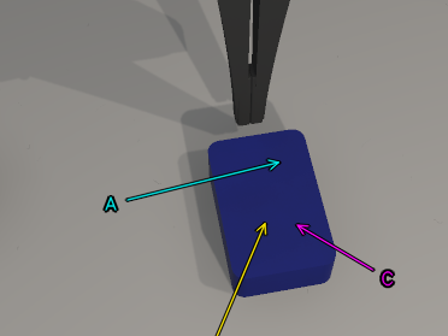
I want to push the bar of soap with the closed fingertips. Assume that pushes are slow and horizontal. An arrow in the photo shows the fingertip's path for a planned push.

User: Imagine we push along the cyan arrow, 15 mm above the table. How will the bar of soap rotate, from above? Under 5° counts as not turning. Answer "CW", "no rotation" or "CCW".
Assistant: CW
